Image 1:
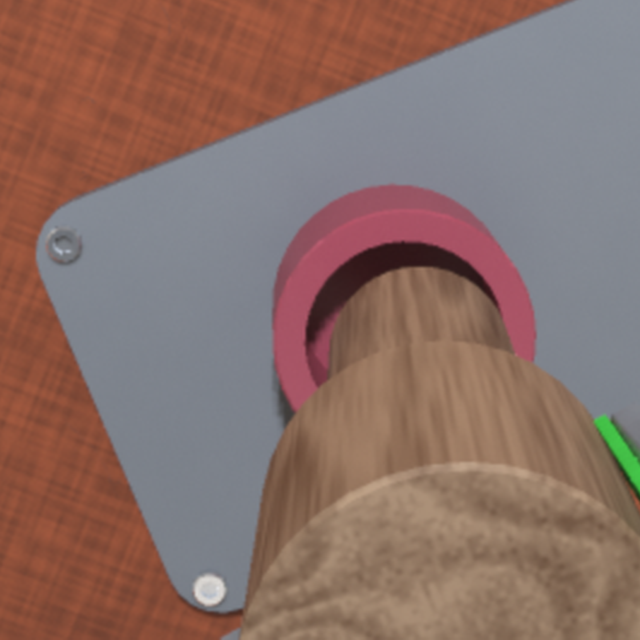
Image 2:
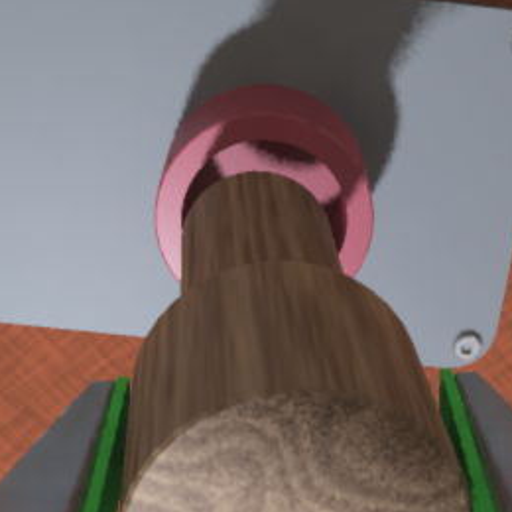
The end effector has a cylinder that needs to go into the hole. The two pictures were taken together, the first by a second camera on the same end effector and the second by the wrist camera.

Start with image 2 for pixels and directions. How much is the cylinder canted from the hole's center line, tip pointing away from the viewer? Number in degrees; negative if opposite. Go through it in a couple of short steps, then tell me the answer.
Tip at [256, 240]
50 mm back along its center line: [274, 374]
If it were straight, that would be at [252, 371]
The difference has a component of 2.9 px away from the viewer
At about 6.92 px/mm, that's 2.9 / 6.92 = 0.4 mm
Its back end leans asin(0.4 / 50) = 0° that way
Final answer: 0

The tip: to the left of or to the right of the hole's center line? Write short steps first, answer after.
Tip at [256, 240], hole at [264, 221]
Gap along the axis ≈ 9.3 mm
Pushed straight in, it lands at [256, 222]
Its miss has a component of 7.6 px to the left
Scale that way ≈ 5.79 px/mm
Offset = 7.6 / 5.79 = 1.3 mm
Final answer: left

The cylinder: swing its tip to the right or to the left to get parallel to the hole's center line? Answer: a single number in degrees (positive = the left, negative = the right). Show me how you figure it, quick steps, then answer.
Tip at [256, 240]
50 mm back along its center line: [274, 374]
If it were straight, that would be at [252, 371]
The difference has a component of 22.2 px to the right
At about 7.69 px/mm, that's 22.2 / 7.69 = 2.9 mm
Its back end leans asin(2.9 / 50) = 3° that way, so its tip points to the left
Final answer: -3

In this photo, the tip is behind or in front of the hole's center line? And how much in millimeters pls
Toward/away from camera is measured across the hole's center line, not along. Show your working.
Image 2: tip at [256, 240], hole at [264, 221]
Image 1: tip at [419, 352], hole at [405, 340]
Let g be the gap along the axis, d the offset away from image 2's camera, and s the offset to the right in image 2
s ≈ -1.3 mm
In image 2 it looks 3.1 mm out along the axis: 0.32 g + 0.95 d + 0.01 s = 3.1
In image 1 it looks 2.2 mm out along the axis: 0.28 g - 0.95 d + 0.15 s = 2.2
Solving: g = 9.2 mm, d = 0.2 mm
Final answer: behind, 0.2 mm
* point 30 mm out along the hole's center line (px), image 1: [426, 405]
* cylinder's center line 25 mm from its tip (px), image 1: [427, 413]
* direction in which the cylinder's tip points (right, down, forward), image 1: [0.00, -0.10, 0.99]
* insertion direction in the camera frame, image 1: [-0.05, -0.09, 0.99]
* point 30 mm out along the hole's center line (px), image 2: [263, 286]
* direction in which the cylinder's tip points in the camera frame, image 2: [-0.07, -0.45, 0.89]
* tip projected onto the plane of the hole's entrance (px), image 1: [412, 335]

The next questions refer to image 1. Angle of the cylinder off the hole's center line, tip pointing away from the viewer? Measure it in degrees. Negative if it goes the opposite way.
0
